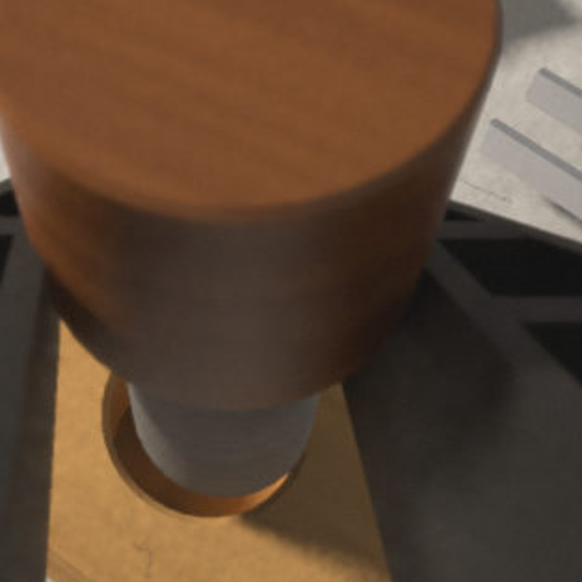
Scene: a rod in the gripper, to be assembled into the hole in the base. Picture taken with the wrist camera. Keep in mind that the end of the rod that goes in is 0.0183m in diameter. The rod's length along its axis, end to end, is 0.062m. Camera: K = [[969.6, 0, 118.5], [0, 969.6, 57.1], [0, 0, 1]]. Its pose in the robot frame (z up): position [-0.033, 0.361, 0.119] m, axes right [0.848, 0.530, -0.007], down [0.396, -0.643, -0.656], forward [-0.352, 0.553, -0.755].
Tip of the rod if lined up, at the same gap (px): (208, 394)
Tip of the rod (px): (222, 403)
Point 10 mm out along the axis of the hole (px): (211, 375)
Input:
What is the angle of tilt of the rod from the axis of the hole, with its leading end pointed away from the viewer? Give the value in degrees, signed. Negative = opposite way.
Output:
+3
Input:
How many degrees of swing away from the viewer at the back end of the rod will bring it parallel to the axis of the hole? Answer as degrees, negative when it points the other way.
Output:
+3
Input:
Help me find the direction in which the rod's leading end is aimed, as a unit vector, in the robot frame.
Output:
[0.04, 0.07, -1.00]
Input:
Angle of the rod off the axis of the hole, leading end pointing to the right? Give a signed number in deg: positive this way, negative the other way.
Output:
+3
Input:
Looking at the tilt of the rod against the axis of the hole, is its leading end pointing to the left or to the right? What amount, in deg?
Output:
Right, 3°
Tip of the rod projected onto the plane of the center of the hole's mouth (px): (218, 422)
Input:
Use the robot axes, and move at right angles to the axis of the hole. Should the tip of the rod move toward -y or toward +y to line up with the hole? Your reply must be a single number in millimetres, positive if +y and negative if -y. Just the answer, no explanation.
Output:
+0.1
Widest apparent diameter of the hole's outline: 196 px
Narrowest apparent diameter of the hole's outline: 185 px
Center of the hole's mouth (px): (205, 413)
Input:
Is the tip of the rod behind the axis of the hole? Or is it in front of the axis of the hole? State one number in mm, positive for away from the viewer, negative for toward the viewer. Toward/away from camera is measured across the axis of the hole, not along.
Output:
-0.6
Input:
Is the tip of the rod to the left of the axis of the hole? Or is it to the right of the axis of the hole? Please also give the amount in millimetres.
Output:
Right, 1.5 mm
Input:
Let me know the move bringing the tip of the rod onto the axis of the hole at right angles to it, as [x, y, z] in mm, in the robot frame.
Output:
[-1.7, 0.1, 0.0]
